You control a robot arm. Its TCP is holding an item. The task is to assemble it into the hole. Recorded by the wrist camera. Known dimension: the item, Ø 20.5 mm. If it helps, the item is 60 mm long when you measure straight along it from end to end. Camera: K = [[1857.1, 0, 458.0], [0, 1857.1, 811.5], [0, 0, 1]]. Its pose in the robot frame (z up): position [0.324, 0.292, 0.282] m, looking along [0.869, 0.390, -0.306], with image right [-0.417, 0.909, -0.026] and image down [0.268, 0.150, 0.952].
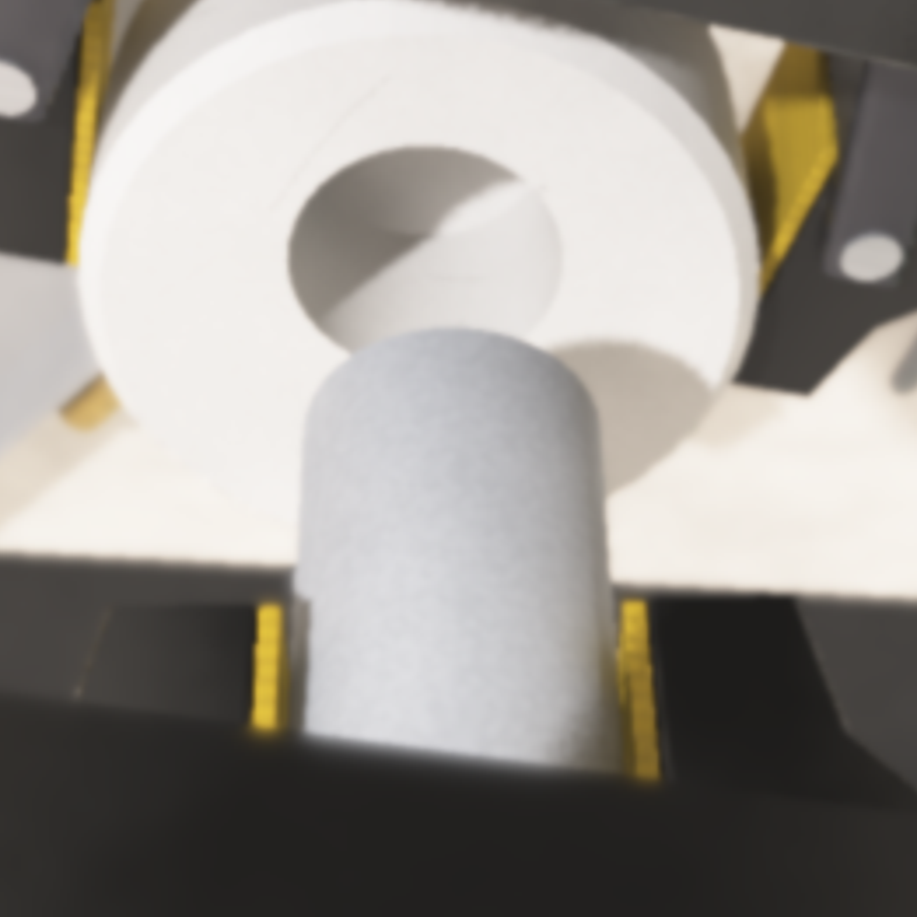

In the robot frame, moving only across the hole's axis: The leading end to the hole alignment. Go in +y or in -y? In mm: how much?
-y, 1.2 mm
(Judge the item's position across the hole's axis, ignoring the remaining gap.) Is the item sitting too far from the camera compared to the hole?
No
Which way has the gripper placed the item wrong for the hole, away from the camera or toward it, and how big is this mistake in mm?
Toward the camera, 1.1 mm.
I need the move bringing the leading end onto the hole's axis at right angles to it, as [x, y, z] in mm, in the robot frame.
[1.7, -1.2, 0.4]
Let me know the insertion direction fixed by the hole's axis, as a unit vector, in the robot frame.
[0.29, 0.09, -0.95]
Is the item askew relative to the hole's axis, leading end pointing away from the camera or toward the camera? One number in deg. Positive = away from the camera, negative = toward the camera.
-2.0
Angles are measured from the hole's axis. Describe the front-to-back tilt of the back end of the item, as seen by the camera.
Leaning away from the camera
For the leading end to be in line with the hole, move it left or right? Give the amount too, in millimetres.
left, 1.8 mm
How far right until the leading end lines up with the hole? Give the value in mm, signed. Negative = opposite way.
-1.8
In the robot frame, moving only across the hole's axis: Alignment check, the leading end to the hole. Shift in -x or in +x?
+x
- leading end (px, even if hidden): (451, 436)
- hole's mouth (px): (425, 265)
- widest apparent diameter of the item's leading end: 283 px
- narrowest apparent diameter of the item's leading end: 203 px
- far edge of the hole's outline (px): (426, 372)
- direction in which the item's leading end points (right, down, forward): [-0.01, -0.83, 0.55]
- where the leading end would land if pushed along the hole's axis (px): (449, 253)
